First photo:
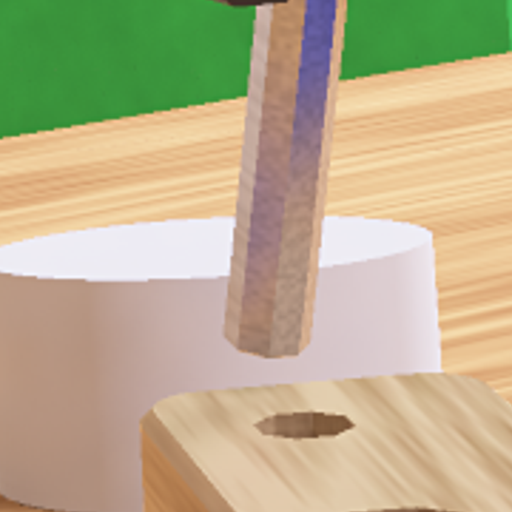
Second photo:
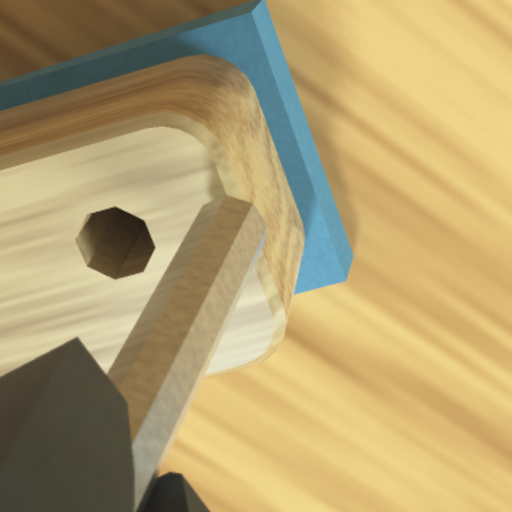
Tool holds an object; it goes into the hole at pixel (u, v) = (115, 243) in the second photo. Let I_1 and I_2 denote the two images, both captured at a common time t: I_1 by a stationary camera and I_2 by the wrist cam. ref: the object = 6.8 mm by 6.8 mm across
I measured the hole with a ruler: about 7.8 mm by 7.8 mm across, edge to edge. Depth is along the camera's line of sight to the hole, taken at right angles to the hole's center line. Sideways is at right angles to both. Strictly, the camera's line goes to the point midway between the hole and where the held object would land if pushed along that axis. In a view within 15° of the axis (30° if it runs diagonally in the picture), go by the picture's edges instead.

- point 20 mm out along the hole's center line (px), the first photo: (293, 187)
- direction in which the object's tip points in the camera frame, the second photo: [0.17, -0.51, 0.84]
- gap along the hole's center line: 3.5 mm
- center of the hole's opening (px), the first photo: (304, 425)
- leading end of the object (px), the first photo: (266, 343)
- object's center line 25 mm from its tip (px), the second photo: (151, 386)
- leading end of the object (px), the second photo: (233, 225)
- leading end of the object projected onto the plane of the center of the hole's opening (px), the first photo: (268, 383)
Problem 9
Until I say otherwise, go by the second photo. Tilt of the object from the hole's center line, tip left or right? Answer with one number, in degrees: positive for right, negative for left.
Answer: 2.7
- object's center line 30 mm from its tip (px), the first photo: (301, 9)
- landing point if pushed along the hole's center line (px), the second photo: (239, 211)
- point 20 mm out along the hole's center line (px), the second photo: (59, 337)
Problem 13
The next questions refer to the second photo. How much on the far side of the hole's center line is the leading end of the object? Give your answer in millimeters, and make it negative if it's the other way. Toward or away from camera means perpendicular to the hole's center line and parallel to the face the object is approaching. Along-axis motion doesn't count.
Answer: -9.4
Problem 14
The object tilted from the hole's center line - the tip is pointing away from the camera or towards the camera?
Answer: towards
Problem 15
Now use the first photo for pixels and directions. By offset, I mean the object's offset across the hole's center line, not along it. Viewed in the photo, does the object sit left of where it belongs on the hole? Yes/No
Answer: Yes
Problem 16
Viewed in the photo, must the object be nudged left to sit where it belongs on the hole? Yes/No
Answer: No
